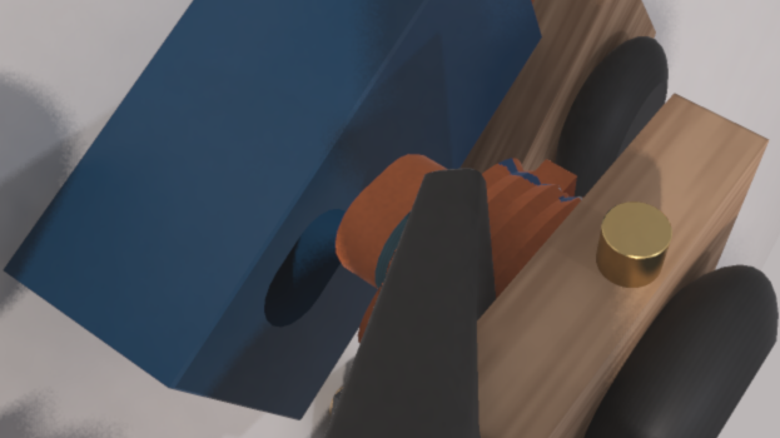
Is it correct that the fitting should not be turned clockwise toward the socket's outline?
Yes
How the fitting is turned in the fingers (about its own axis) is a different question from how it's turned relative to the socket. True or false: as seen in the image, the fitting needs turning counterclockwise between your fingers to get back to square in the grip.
True
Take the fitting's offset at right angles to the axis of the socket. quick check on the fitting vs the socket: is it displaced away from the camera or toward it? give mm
toward the camera, 4 mm
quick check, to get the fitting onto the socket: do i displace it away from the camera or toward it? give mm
away from the camera, 4 mm
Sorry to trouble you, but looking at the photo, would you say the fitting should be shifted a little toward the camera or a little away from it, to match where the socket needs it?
away
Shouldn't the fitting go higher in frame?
No
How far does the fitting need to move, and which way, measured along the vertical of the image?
11 mm toward the bottom
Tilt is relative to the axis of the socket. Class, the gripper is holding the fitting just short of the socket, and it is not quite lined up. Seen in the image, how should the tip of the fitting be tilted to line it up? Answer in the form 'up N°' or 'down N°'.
down 3°
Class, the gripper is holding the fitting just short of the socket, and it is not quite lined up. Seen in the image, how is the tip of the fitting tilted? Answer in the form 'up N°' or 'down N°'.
up 3°
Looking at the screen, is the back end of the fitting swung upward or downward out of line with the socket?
downward
